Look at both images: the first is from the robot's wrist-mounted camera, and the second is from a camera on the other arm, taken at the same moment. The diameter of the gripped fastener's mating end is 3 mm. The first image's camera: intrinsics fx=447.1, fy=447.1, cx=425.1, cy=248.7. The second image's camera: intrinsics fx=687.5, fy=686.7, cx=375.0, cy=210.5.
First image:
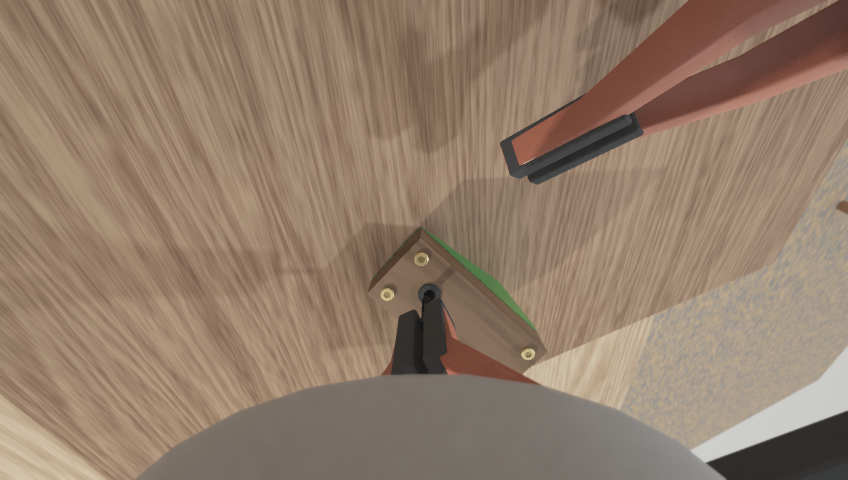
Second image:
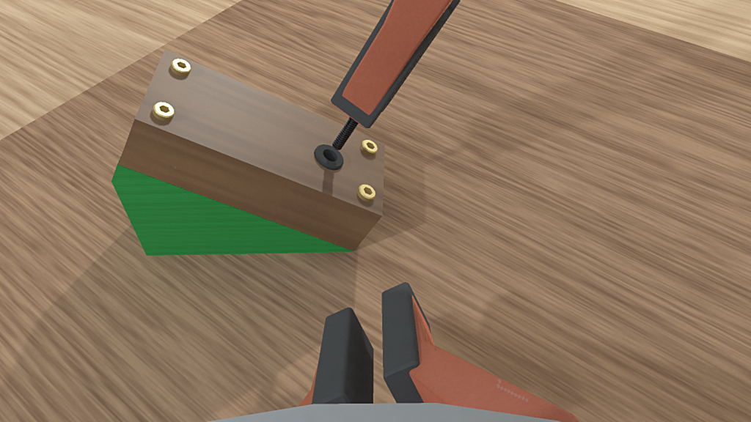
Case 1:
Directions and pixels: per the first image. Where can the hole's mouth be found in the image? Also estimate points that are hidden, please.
(429, 295)
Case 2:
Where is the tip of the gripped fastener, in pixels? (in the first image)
(426, 299)
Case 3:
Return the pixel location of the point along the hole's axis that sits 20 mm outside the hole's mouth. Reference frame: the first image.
(430, 318)
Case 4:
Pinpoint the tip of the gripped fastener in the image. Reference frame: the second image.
(336, 146)
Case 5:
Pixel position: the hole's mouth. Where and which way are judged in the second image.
(330, 155)
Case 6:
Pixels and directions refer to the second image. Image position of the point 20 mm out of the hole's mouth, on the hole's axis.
(363, 104)
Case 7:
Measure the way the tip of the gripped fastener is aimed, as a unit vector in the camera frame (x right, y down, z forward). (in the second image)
[-0.48, 0.61, 0.64]
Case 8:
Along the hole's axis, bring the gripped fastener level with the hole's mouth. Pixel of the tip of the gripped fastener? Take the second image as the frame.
(332, 152)
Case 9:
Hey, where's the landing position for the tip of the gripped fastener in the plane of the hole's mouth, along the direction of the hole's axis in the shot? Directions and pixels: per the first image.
(426, 297)
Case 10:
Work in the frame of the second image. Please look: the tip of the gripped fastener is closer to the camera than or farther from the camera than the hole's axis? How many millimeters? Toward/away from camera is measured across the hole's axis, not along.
Farther, 1.4 mm
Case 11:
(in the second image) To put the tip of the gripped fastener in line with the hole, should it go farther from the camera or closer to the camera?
Closer
